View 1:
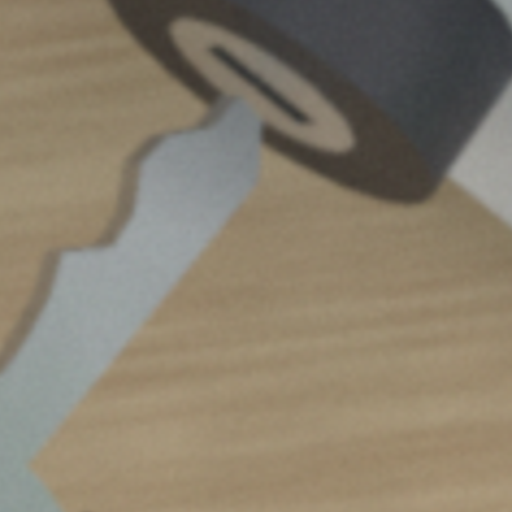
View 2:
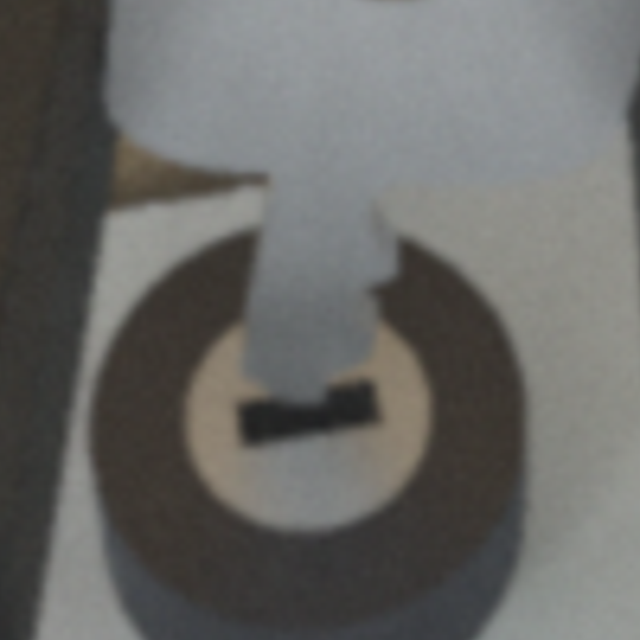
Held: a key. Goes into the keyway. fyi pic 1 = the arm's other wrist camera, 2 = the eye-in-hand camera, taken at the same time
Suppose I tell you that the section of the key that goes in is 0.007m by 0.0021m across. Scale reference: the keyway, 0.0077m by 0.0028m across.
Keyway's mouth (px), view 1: (260, 84)
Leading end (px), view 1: (241, 107)
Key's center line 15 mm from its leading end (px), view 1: (100, 276)
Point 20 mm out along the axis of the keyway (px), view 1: (79, 334)
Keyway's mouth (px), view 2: (308, 413)
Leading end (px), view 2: (302, 382)
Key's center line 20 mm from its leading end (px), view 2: (337, 215)
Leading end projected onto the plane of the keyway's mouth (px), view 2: (303, 399)
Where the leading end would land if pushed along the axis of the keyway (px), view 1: (256, 86)

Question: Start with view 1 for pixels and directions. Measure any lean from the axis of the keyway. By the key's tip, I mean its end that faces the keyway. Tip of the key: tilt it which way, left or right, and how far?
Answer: 3° to the left

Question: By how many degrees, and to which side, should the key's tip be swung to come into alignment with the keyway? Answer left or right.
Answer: 3 degrees, left

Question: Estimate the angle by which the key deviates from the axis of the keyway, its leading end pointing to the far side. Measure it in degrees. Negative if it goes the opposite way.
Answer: 9

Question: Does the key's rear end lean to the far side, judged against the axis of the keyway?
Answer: No

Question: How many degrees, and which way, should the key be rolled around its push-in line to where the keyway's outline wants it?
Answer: 11° counterclockwise.
